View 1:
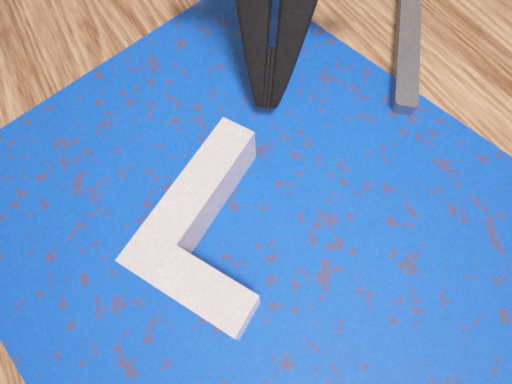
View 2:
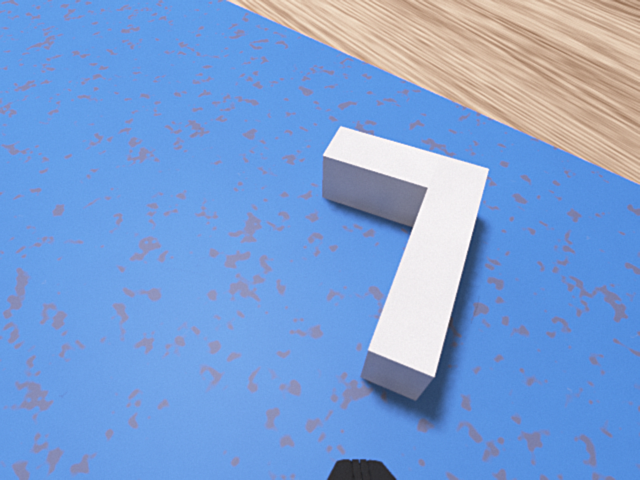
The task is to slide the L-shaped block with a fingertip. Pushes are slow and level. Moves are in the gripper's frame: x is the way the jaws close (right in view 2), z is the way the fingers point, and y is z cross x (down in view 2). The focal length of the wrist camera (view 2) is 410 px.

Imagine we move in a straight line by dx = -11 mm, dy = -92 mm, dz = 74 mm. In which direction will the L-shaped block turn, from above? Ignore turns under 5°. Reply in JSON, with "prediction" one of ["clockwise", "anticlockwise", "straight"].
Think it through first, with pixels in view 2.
The push goes from (358, 465) to (325, 169).
In view 2, it goes mostly up.
The center of mass is at (410, 233).
The push's line passes left of the center of mass.
Pushing up, left of the center of mass, turns it clockwise.
Answer: {"prediction": "clockwise"}

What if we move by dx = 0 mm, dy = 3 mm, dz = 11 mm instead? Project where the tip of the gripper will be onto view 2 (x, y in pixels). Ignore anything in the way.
(355, 451)

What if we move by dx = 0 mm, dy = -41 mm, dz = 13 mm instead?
(358, 314)
